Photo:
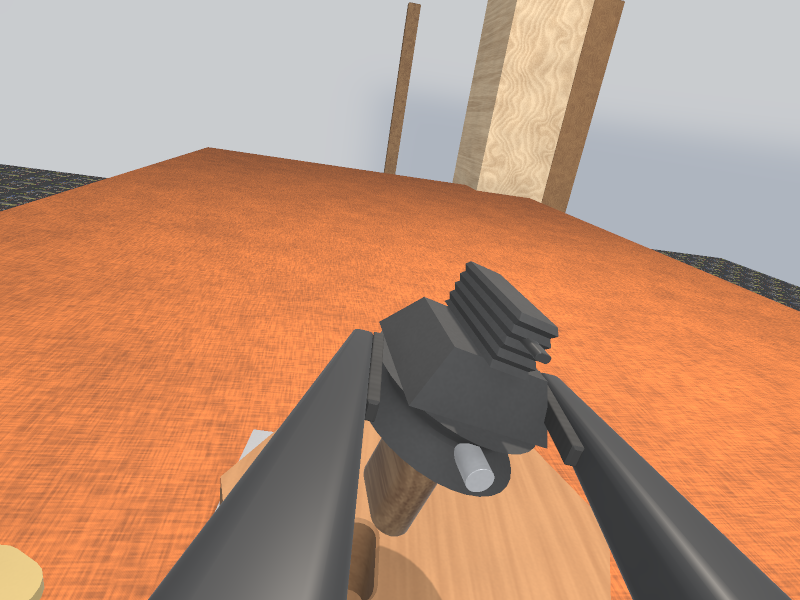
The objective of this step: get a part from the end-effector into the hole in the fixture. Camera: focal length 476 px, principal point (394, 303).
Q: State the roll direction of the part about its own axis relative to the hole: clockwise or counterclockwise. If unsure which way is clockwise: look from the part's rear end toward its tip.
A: counterclockwise
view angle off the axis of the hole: 41°
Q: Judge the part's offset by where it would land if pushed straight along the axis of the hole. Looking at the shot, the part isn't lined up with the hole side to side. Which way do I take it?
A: Left
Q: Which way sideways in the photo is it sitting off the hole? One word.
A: right
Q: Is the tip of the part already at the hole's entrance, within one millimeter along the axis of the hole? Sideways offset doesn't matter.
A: no
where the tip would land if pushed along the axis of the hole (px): (375, 541)
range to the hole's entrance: 13.0 cm
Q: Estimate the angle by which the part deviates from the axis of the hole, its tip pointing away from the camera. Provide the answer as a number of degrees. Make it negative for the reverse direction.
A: -3
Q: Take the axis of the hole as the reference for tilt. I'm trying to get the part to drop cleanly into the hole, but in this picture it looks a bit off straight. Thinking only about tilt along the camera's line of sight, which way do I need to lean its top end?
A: Toward the camera
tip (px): (383, 499)
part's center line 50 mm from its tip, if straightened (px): (419, 308)
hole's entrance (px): (354, 557)
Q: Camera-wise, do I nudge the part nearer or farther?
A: nearer
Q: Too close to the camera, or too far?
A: Too far.
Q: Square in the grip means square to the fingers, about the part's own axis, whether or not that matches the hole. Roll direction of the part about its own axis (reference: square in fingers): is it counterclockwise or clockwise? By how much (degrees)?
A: counterclockwise, 12°
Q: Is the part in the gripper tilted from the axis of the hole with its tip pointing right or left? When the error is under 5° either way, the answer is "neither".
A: left
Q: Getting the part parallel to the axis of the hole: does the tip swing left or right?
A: right
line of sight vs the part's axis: 53°
